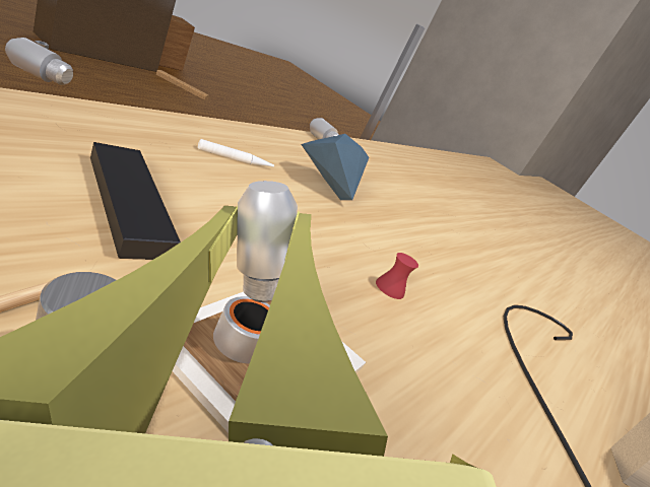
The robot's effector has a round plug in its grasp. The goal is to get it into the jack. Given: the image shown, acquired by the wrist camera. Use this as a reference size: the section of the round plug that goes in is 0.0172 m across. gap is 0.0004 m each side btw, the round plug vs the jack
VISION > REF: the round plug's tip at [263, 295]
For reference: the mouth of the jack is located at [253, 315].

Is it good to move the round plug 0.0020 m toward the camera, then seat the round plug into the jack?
No. Swing the round plug's top 19 deg right, pivoting on its tip. Then make that move, and slide it straight in.
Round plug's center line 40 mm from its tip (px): [267, 205]
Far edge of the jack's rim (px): [259, 304]
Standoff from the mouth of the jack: 0.0105 m
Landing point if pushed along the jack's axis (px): [254, 313]
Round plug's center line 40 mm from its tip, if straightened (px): [300, 216]
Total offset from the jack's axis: 0.0020 m
